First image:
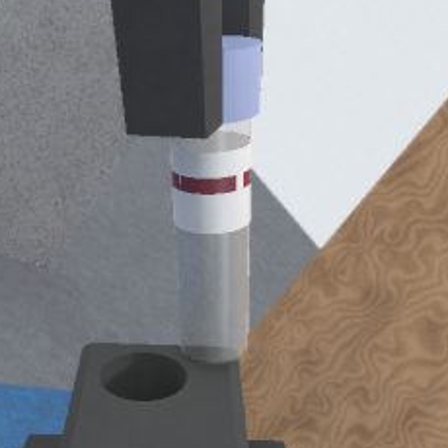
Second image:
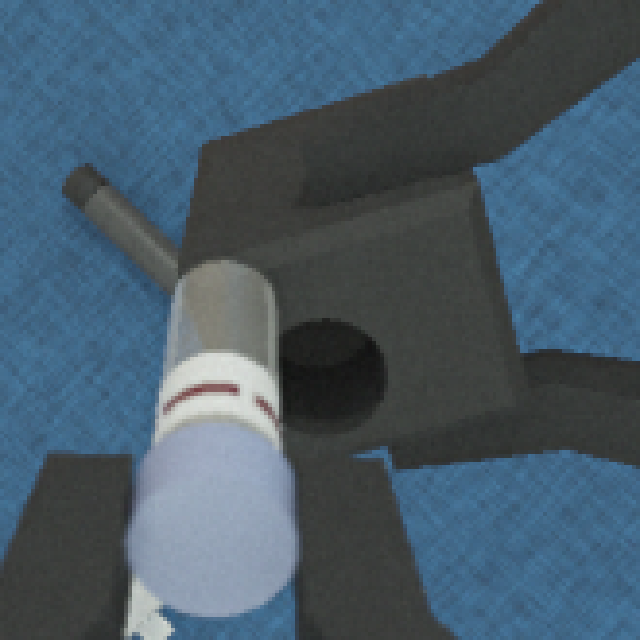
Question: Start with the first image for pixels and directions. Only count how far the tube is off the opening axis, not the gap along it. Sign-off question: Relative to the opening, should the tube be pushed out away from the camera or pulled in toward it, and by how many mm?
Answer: In toward the camera, 9.4 mm
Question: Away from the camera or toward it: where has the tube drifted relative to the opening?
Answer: Away from it
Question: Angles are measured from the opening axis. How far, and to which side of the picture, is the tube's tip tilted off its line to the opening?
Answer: 4° to the right
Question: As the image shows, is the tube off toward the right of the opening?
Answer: Yes
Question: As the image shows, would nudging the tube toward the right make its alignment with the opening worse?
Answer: Yes
